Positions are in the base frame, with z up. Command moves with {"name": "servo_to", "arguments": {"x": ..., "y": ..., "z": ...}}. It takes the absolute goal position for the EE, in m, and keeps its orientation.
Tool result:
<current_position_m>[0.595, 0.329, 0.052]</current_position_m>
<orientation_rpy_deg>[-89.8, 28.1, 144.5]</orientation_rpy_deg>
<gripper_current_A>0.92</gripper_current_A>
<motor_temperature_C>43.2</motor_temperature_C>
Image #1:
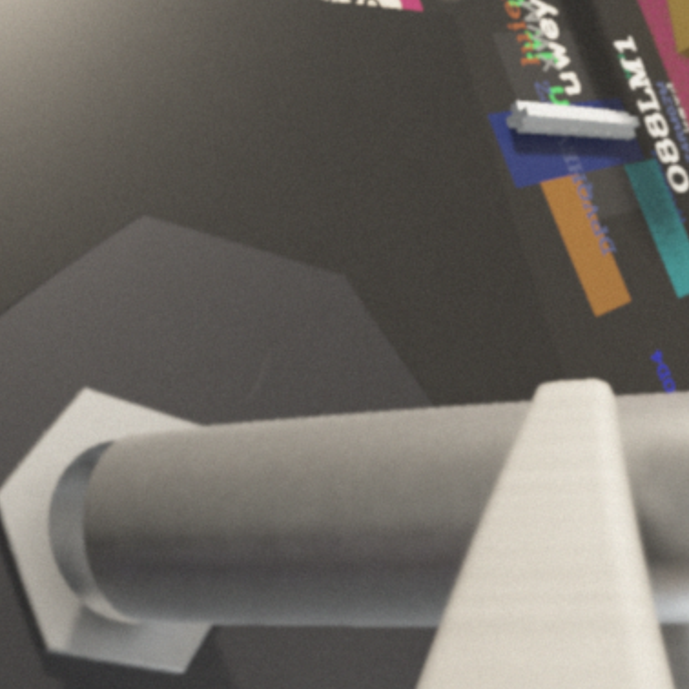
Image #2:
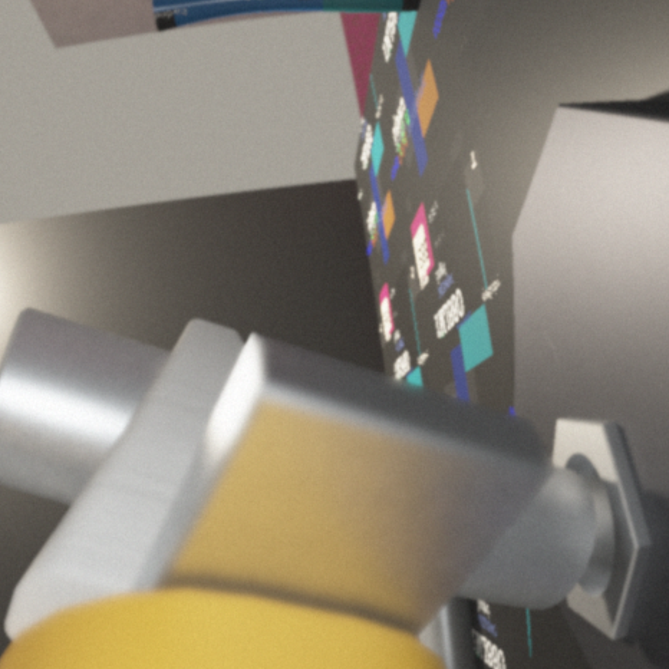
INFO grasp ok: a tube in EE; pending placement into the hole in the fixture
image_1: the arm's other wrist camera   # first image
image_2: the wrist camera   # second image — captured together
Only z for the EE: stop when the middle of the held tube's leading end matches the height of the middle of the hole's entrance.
{"name": "servo_to", "arguments": {"x": 0.595, "y": 0.329, "z": 0.044}}
